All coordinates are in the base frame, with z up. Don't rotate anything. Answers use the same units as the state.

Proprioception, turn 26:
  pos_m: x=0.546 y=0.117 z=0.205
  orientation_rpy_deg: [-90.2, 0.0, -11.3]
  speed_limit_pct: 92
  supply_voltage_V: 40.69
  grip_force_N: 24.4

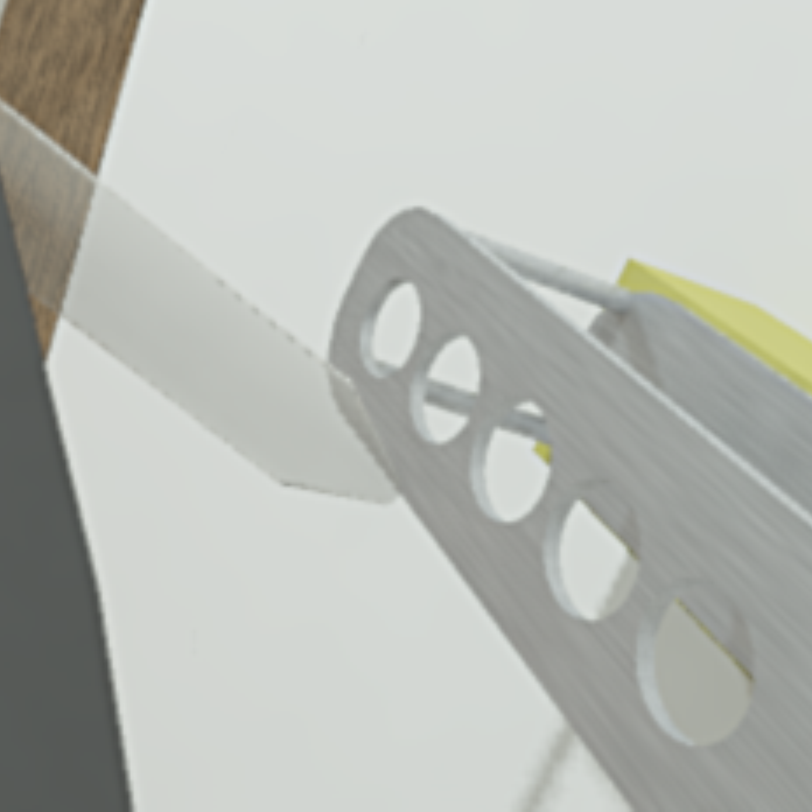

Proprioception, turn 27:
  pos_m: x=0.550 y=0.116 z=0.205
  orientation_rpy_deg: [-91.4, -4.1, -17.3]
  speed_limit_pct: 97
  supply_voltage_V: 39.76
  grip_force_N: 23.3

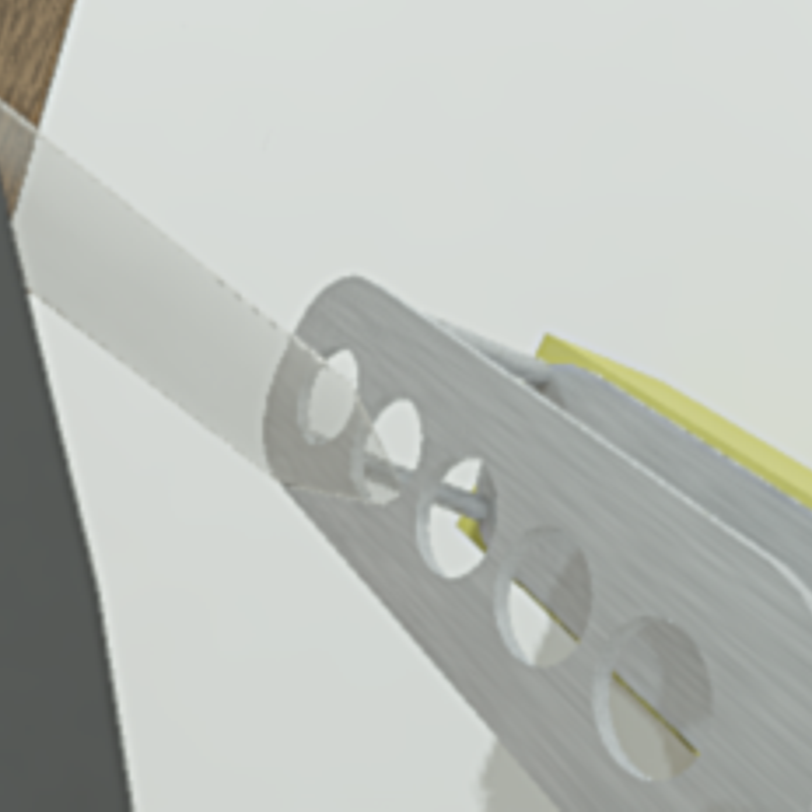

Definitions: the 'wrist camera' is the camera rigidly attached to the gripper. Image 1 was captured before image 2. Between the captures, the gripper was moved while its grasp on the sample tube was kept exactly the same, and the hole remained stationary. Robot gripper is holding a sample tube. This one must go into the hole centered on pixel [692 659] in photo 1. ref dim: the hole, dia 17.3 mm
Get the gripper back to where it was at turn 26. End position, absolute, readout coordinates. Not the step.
x=0.546 y=0.117 z=0.205
